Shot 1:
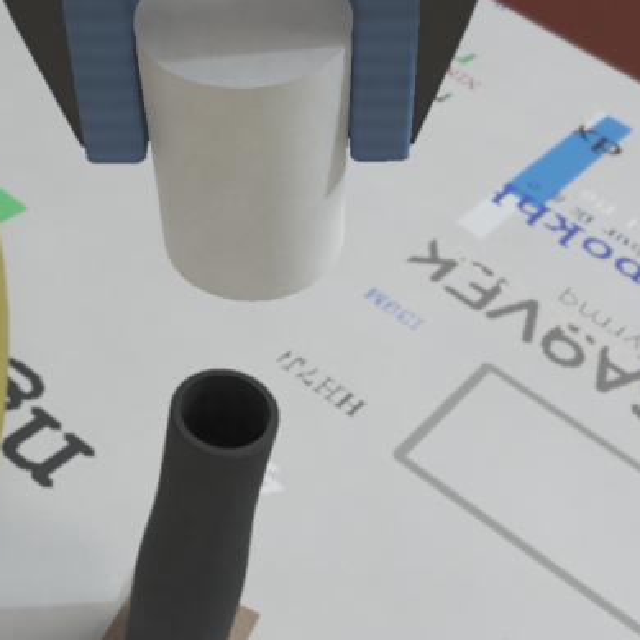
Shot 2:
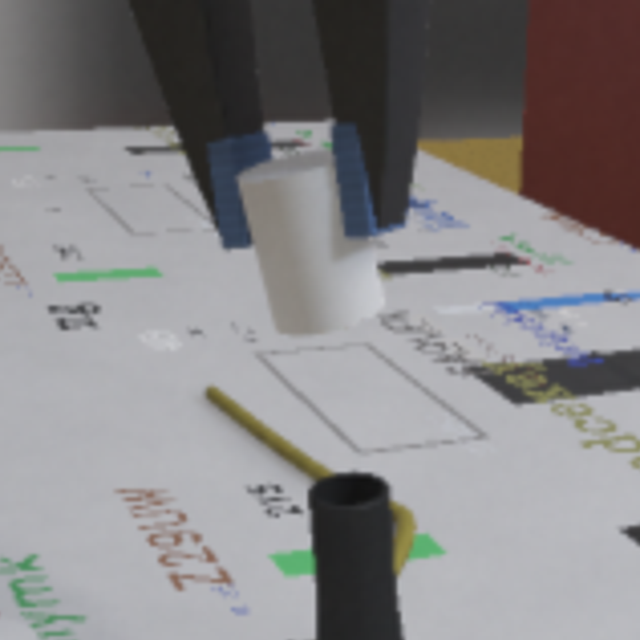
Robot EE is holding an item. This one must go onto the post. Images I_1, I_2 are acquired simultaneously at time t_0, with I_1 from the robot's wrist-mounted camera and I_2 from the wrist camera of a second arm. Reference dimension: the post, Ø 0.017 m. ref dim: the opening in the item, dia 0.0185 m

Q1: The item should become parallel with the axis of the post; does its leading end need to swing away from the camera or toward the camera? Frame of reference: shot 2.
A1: Away
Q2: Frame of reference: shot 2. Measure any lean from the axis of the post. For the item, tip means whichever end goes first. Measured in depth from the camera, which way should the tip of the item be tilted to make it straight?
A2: Away from the camera
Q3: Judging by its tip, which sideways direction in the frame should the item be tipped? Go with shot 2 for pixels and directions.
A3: Left
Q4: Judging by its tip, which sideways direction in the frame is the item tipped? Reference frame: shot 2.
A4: Right
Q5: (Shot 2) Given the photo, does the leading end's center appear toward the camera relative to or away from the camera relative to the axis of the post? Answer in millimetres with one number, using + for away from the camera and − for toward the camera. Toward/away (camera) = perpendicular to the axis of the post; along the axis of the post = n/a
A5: 0
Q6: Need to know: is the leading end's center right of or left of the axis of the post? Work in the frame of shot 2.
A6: Left
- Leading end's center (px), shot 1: (254, 235)
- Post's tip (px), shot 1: (225, 410)
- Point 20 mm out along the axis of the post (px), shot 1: (243, 326)
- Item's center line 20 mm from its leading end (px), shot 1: (247, 106)
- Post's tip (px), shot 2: (349, 489)
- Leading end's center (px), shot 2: (330, 316)
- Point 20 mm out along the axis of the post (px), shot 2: (342, 400)
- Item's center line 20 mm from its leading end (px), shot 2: (306, 219)
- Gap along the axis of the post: 38 mm
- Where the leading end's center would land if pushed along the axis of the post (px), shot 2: (342, 489)
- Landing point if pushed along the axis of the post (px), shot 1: (217, 412)
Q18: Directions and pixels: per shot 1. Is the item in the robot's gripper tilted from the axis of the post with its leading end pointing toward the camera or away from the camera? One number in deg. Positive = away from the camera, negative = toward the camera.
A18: 2
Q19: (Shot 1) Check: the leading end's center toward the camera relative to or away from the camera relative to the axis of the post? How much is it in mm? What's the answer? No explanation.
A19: Toward, 1 mm
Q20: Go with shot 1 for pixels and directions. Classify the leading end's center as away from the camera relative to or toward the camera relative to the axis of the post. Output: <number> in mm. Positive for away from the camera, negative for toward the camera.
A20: -1
